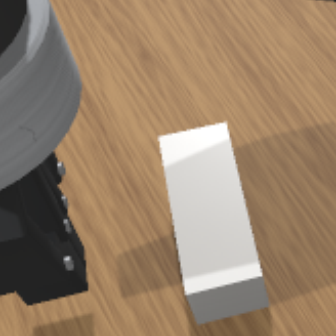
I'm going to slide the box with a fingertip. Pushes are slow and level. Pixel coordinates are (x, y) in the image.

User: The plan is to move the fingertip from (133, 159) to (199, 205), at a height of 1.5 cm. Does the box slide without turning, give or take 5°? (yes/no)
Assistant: no
